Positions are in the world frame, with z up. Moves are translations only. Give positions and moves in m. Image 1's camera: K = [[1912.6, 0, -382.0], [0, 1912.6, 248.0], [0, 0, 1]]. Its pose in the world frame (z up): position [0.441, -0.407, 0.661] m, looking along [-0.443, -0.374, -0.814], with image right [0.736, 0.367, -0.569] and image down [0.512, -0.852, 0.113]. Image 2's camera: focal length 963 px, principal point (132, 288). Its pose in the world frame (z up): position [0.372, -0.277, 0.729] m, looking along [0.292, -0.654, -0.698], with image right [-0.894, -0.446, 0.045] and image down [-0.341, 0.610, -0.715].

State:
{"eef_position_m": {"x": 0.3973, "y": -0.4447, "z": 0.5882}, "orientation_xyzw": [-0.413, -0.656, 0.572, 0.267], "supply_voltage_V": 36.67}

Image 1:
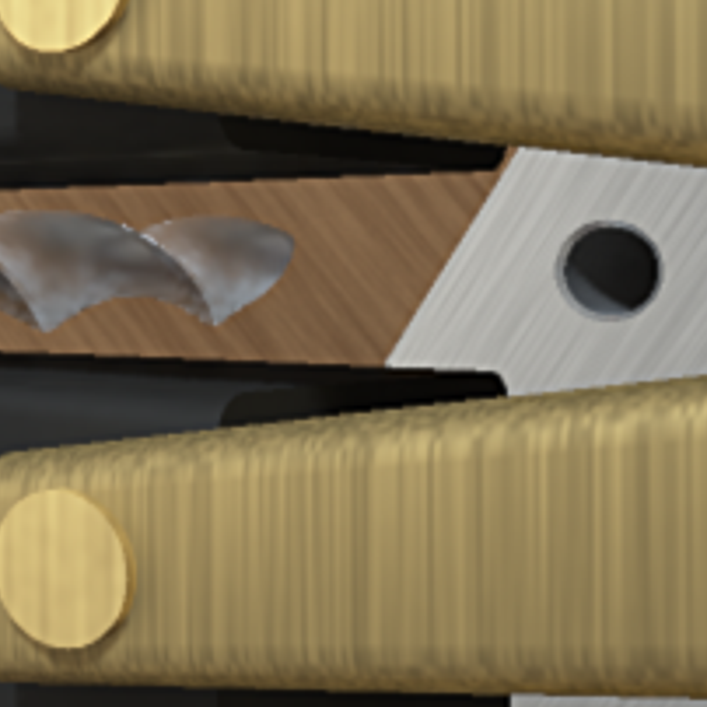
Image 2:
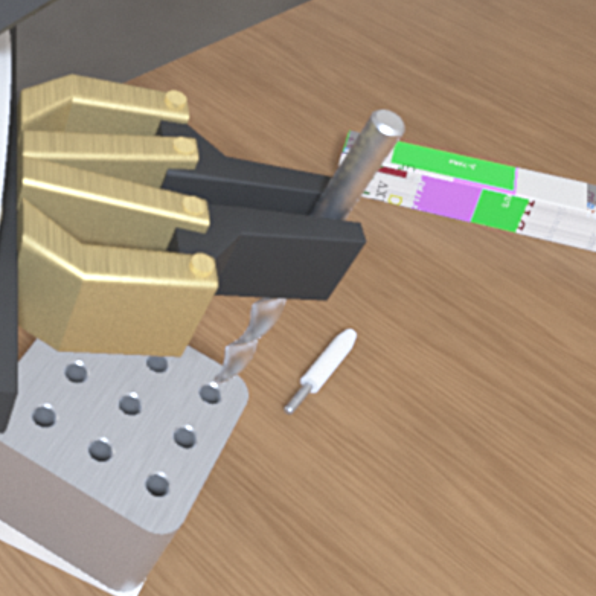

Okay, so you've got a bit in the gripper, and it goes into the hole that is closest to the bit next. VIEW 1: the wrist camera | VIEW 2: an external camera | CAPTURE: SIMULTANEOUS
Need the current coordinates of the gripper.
{"x": 0.3973, "y": -0.4447, "z": 0.5882}
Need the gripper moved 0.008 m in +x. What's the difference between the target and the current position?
{"x": 0.0080, "y": 0.0000, "z": 0.0000}
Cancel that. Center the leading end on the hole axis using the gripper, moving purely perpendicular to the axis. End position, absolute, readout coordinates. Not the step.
{"x": 0.3979, "y": -0.4442, "z": 0.5884}
